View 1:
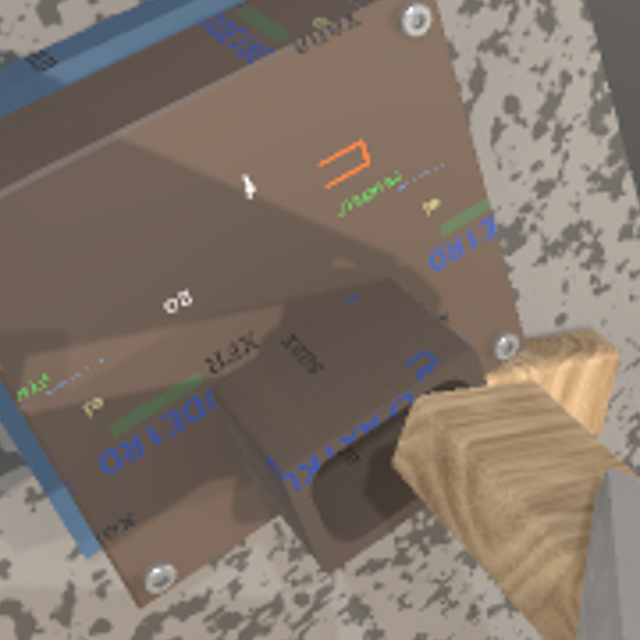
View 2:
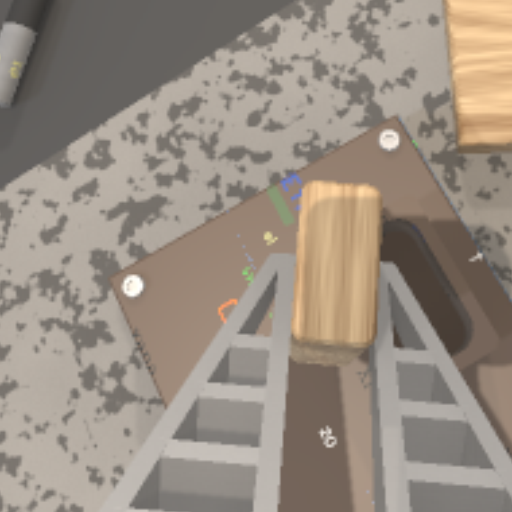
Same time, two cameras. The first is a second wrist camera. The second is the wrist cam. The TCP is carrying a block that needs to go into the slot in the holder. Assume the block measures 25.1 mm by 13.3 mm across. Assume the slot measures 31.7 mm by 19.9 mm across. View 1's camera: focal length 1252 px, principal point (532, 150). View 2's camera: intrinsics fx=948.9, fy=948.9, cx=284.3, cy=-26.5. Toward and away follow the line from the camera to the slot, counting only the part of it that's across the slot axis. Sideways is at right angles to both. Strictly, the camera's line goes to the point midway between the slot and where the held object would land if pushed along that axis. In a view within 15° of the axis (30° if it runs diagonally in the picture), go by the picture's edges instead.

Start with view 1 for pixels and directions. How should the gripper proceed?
Swing the block's back end 6° towards the camera, pivoting on its tip. Roll it 33° counterclockwise, as seen from its back end. Shift the block 11.4 mm down in the image and 13.5 mm away from the camera. Then push it straight in.
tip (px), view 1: (465, 421)
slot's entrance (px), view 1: (401, 460)
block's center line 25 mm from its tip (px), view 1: (567, 526)
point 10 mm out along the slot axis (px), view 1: (433, 494)
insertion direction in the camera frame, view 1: [-0.59, -0.37, 0.72]
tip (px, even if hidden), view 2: (324, 299)
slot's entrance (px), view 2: (406, 294)
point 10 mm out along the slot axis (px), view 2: (407, 291)
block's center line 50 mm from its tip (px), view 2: (337, 262)
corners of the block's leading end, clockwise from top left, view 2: (299, 239), (356, 243), (350, 363), (290, 358)
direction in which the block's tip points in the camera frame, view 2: [0.00, 0.43, 0.90]
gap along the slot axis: 15.8 mm
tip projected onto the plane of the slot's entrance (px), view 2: (327, 304)
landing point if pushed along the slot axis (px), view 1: (410, 370)
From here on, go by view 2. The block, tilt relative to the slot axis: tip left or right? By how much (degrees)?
left, 5°
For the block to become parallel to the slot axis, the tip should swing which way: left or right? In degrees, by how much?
right, 5°
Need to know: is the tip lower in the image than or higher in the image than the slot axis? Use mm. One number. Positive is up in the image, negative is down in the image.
-1.9
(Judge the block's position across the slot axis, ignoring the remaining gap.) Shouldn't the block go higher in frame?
Yes
